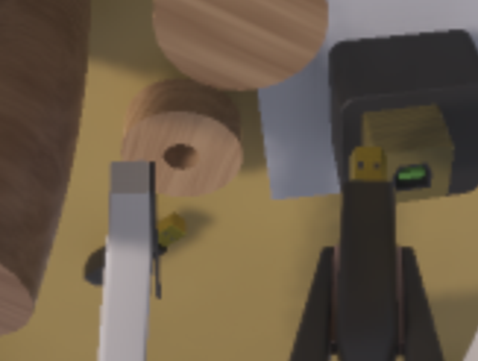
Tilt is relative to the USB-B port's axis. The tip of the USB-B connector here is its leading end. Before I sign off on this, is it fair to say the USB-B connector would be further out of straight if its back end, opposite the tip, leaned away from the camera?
No
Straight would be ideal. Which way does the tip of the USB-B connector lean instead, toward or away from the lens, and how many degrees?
Away from the lens, 2°
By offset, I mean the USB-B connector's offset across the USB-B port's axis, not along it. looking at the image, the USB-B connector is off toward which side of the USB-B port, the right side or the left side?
the left side
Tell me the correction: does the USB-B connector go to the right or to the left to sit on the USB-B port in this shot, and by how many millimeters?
To the right, 9 millimeters
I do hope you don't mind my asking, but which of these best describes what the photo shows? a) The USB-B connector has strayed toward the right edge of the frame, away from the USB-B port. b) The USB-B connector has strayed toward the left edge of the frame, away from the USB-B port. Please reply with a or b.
b
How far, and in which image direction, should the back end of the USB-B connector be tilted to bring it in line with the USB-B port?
10° to the right
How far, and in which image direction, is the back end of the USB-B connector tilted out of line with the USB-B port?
10° to the left
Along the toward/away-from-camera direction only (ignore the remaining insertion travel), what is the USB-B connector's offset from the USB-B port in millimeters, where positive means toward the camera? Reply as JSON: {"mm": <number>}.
{"mm": 20}
